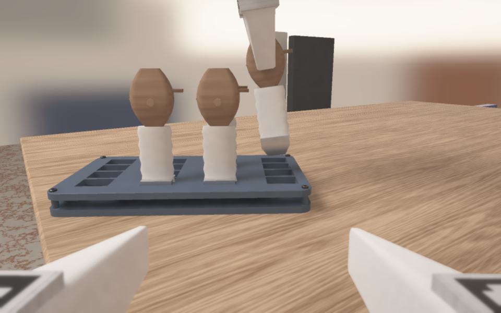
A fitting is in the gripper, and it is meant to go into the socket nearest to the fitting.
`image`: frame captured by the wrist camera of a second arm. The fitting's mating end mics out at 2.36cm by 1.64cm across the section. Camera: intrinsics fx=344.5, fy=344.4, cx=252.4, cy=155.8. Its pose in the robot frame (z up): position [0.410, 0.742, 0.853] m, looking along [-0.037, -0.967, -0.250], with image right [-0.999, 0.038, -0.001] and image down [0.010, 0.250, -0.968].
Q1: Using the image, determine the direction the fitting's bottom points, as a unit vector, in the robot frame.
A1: [-0.13, 0.10, -0.99]
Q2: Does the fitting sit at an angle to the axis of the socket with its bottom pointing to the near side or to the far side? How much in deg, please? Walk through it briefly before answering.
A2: If it were straight, the fitting would be seen about 76° from end-on
It's seen about 81° from end-on
Its rear end leans 81 - 76 = 5° to the far side, so its bottom points to the near side
Final answer: Near side, 5°
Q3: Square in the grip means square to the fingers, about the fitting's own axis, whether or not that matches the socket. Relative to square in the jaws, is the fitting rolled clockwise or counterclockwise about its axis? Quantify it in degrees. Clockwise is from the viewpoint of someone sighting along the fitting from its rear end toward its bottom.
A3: Clockwise, 8°
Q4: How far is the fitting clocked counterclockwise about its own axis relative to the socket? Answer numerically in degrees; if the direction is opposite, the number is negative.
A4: -8
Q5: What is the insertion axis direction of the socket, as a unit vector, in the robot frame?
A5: [0.00, 0.00, -1.00]
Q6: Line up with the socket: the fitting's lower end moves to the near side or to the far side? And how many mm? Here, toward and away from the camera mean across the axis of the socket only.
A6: Unclear from this view: probably between 11.0 mm to the near side and 2.0 mm to the far side. A closer look or another angle would help.
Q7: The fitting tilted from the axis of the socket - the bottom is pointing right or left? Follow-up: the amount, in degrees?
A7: Right, 8°
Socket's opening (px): (278, 172)
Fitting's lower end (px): (277, 154)
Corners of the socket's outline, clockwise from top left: (263, 169), (291, 169), (294, 175), (265, 175)
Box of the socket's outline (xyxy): [263, 169, 294, 175]
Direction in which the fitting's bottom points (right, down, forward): [0.13, 0.98, 0.15]
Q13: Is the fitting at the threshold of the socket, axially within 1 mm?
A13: No
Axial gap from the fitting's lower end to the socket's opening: 14.9 mm
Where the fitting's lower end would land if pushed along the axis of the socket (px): (276, 170)
